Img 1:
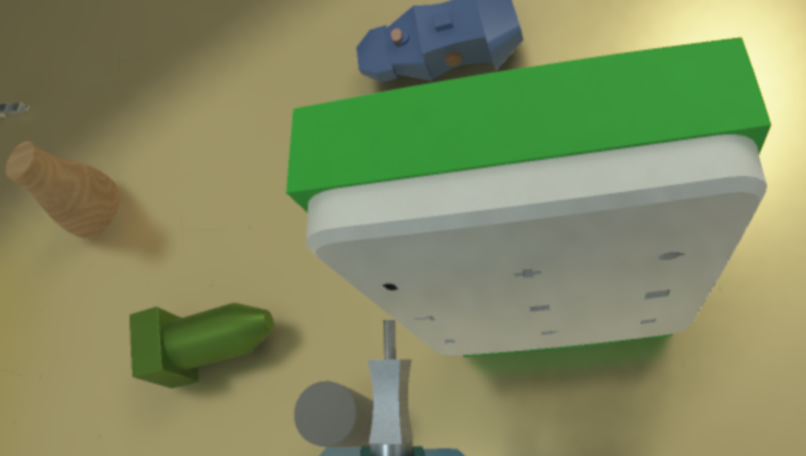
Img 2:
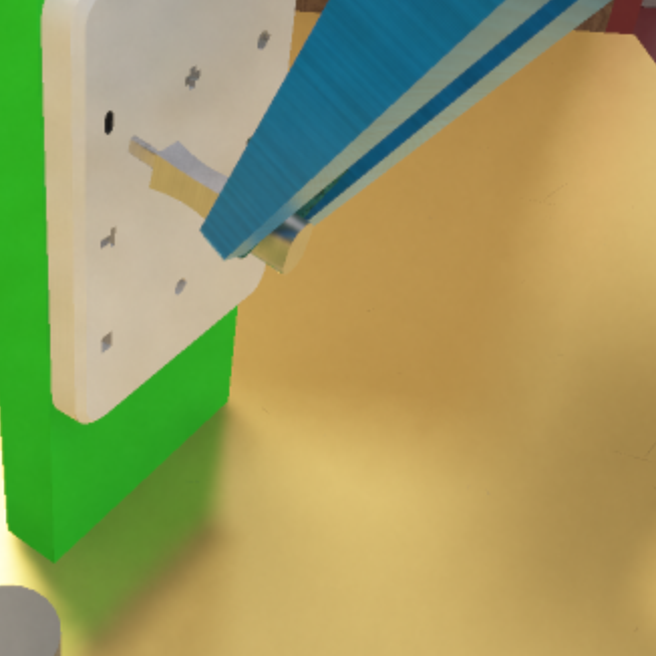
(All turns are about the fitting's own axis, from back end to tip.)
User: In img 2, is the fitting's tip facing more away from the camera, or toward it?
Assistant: Away
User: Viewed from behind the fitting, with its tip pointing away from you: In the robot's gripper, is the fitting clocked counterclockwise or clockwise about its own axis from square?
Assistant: Counterclockwise
